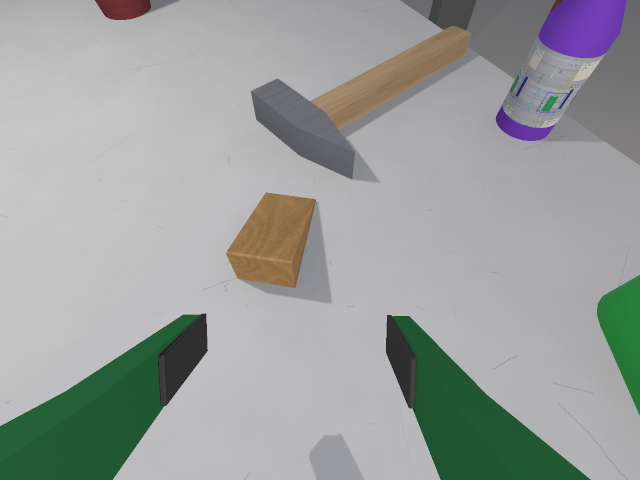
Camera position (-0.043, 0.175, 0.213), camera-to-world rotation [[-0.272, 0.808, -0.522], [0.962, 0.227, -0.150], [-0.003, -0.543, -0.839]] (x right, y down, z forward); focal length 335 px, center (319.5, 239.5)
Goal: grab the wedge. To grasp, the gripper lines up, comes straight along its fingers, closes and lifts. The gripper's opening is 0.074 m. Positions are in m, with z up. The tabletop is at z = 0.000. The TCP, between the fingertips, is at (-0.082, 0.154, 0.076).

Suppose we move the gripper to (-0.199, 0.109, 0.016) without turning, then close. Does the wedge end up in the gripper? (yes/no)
no
